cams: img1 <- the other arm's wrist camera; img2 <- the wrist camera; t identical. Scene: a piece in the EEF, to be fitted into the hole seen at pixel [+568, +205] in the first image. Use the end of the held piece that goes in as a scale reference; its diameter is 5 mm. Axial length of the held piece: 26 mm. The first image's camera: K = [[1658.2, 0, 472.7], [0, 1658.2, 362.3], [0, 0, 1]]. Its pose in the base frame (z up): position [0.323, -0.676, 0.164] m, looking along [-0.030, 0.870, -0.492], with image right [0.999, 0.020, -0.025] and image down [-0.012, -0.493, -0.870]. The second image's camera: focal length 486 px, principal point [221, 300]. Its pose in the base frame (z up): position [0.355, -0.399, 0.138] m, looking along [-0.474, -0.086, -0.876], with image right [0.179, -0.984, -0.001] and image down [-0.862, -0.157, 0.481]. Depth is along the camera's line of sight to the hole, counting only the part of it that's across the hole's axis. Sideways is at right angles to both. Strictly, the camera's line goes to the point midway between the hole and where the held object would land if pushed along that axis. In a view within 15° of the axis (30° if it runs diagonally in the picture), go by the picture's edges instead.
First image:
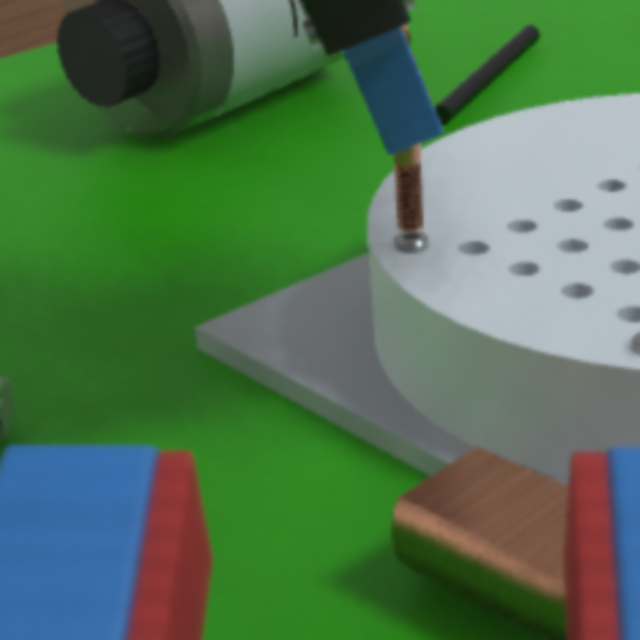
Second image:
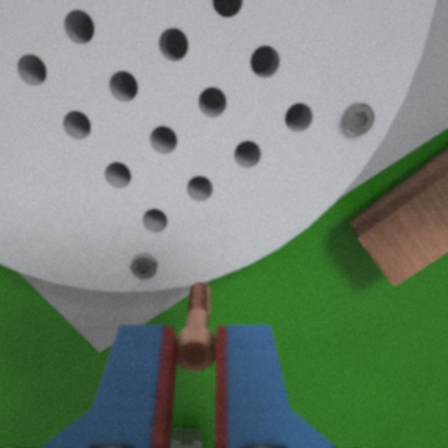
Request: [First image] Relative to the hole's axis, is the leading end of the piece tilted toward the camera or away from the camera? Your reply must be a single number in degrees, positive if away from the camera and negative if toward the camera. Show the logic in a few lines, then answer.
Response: Leading end at [410, 226]
10 mm back along its center line: [408, 175]
If it were straight, that would be at [408, 175]
The difference has a component of 0.0 px away from the camera
At about 2.22 px/mm, that's 0.0 / 2.22 = 0.0 mm
Its rear end leans asin(0.0 / 10) = 0° that way
Answer: 0

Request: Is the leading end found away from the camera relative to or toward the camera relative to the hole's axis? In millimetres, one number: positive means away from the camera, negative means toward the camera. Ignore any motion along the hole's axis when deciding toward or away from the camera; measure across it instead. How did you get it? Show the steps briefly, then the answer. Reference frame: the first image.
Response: The first image: leading end at [410, 226], hole at [568, 205]
The second image: leading end at [200, 290], hole at [77, 125]
Let g be the gap along the axis, d the offset away from the first image's camera, and s the offset to the right in the first image
s ≈ -30.1 mm
In the first image it looks -3.7 mm out along the axis: 0.91 g + 0.41 d + 0.02 s = -3.7
In the second image it looks 43.3 mm across the axis (down is positive): -0.62 d - 0.78 s = 43.3
Solving: g = 11.0 mm, d = -32.0 mm
Answer: -32.0

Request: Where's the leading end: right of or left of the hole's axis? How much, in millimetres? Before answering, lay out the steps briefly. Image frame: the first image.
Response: Leading end at [410, 226], hole at [568, 205]
Gap along the axis ≈ 10.8 mm
Pushed straight in, it lands at [413, 279]
Its miss has a component of 156.4 px left
Scale that way ≈ 5.2 px/mm
Offset = 156.4 / 5.2 = 30.1 mm
Answer: 30.1 mm left
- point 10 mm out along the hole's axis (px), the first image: [568, 159]
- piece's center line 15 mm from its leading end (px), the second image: [197, 324]
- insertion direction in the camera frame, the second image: [0.00, -0.48, 0.88]
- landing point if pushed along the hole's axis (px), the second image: [202, 270]
